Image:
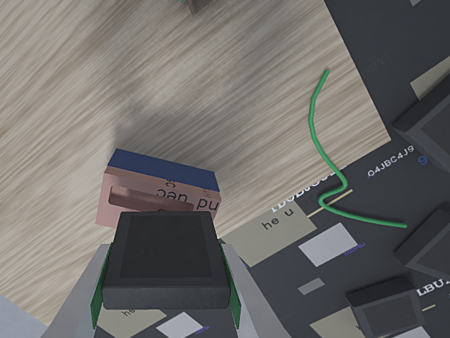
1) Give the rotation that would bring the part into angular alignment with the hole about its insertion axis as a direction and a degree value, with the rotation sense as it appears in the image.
clockwise 14.2 deg
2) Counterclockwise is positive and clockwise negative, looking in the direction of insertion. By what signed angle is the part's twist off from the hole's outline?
+14.2°
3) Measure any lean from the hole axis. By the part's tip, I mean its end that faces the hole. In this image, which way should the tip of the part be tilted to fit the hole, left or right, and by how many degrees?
Right, 2.0 degrees
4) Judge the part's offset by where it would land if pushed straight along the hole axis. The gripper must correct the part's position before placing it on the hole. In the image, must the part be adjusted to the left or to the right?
To the left
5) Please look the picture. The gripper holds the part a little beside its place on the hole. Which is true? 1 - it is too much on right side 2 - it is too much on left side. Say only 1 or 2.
1
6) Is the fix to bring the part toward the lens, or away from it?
Toward the lens, 2.6 mm.
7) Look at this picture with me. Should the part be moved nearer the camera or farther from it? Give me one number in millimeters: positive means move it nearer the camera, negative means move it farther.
+2.6 mm
